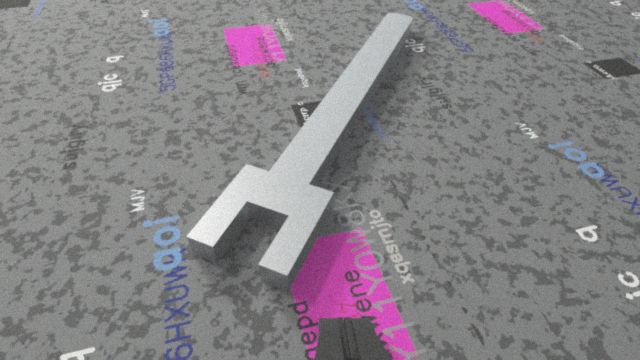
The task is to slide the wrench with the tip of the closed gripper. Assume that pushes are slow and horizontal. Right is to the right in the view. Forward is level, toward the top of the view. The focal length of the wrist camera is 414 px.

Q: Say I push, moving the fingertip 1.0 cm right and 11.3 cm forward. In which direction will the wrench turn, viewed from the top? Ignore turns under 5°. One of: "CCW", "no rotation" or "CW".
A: no rotation

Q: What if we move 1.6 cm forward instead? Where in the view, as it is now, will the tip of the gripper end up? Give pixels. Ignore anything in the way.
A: (341, 277)
